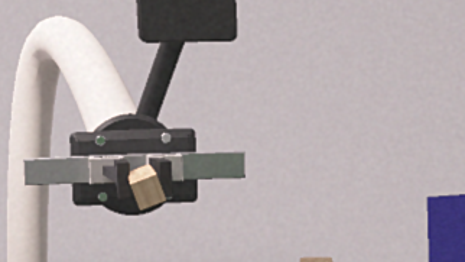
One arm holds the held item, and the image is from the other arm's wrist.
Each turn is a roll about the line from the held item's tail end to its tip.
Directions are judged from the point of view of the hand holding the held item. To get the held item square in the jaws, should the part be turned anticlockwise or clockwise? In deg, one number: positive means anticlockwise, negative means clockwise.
19
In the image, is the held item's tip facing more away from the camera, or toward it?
toward
